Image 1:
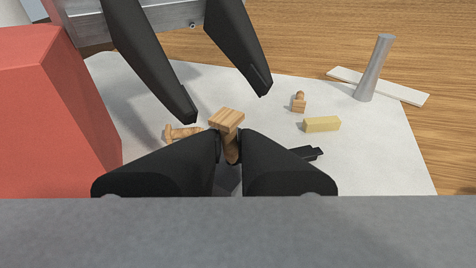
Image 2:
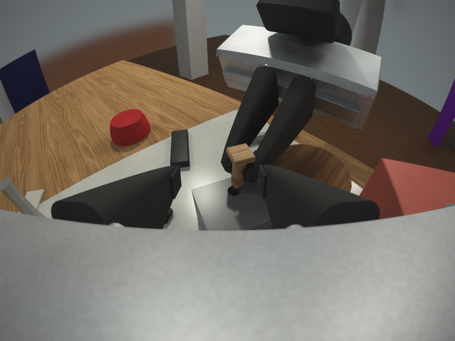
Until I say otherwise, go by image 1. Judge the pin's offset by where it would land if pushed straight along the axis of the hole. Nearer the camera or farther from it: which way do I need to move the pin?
Farther from it.
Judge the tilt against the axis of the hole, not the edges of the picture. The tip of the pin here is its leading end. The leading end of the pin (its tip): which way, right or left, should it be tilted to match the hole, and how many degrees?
Left, 4.1°
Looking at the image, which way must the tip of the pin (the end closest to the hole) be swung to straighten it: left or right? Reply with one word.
left
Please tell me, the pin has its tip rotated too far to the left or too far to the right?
Too far to the right.
